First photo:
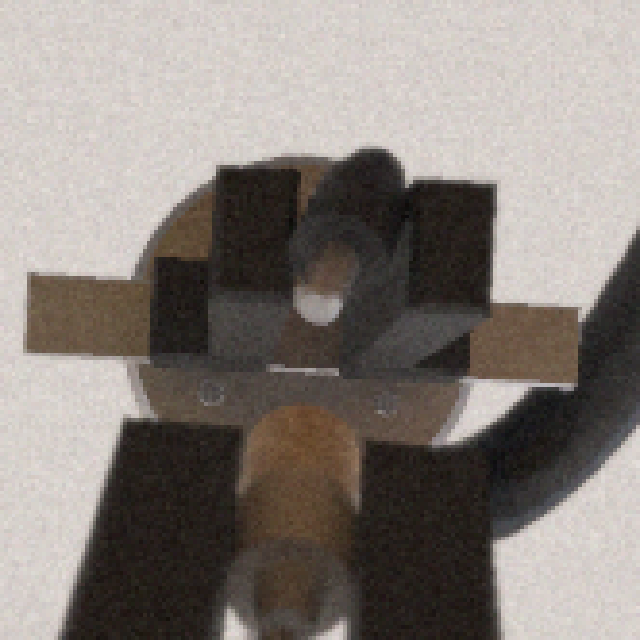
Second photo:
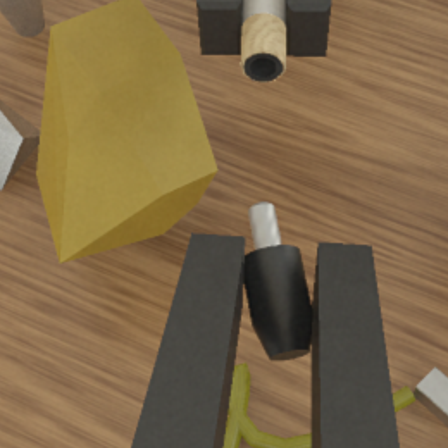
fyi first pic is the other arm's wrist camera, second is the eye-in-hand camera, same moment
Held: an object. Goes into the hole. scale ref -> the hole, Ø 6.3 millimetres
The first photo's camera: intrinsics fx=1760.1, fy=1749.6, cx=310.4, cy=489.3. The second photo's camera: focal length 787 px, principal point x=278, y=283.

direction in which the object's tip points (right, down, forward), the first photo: [-0.24, 0.63, -0.74]
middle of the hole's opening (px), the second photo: x=263, y=67
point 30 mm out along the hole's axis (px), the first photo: x=315, y=321
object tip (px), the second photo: x=260, y=205

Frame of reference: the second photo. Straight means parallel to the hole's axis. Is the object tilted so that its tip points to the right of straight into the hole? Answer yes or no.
no

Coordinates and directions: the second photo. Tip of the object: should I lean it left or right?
Right.
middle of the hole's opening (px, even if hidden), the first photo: x=302, y=452
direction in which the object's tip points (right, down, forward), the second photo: [-0.18, -0.94, 0.29]
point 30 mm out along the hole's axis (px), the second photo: x=261, y=172
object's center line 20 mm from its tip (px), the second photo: x=278, y=299
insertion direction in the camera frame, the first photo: [-0.04, 0.49, -0.87]
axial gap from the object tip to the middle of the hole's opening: 40.7 mm
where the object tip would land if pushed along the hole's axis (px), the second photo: x=262, y=57

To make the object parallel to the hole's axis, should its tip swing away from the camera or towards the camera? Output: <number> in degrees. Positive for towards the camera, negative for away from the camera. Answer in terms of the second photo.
-11

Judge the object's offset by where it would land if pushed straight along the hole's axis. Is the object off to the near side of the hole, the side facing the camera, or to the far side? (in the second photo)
near
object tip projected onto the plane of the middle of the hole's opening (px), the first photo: x=298, y=480
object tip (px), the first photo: x=315, y=307
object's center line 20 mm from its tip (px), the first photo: x=354, y=219

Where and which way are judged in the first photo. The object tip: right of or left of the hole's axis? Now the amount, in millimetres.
0.1 mm left
